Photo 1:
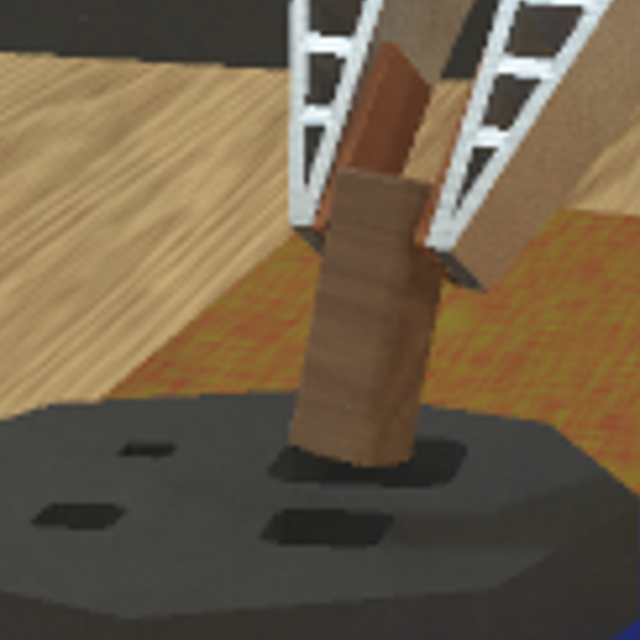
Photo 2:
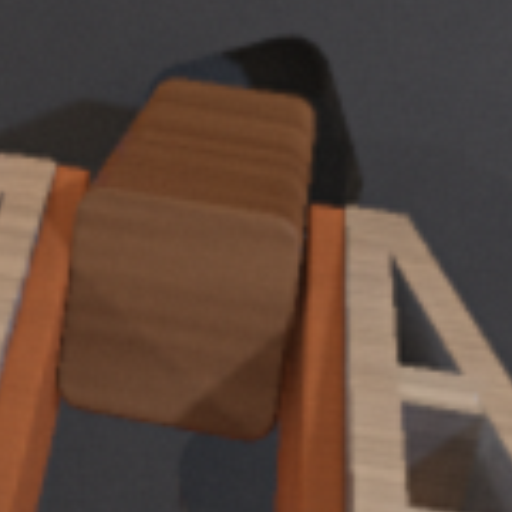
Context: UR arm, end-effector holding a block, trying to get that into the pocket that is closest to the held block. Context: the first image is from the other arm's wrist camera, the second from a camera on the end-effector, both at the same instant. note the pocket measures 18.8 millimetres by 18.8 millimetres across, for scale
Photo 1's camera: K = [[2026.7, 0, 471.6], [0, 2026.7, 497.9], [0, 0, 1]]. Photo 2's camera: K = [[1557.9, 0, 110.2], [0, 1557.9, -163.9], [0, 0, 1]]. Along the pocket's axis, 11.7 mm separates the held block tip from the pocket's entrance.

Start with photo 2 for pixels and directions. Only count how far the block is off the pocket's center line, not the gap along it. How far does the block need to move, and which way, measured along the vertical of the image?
1.4 mm toward the top
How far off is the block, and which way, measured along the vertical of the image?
1.4 mm toward the bottom
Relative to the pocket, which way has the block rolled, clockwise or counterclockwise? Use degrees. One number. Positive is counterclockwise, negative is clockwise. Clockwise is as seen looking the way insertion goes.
-23
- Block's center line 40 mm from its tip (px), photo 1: (396, 194)
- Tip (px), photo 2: (226, 166)
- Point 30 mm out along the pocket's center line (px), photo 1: (324, 336)
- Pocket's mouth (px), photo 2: (253, 144)
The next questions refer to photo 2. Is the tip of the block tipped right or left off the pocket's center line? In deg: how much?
Right, 7°
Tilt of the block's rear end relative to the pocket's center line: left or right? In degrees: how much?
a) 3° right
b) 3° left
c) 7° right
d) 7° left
d
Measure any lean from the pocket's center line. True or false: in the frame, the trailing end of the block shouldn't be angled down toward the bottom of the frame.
True
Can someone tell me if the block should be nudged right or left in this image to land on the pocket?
It should be nudged right.
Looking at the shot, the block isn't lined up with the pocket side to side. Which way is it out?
Left
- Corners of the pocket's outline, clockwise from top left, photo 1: (279, 507), (396, 512), (377, 549), (253, 543)
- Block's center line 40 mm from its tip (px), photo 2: (179, 303)
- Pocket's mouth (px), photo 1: (326, 527)
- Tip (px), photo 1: (349, 454)
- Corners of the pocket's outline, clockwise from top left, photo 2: (135, 76), (318, 25), (372, 213), (186, 265)
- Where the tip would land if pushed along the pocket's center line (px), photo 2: (220, 158)
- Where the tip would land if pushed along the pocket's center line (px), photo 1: (349, 527)
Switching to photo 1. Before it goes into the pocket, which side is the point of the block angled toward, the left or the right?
It's angled toward the left.
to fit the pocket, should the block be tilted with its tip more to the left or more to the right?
right
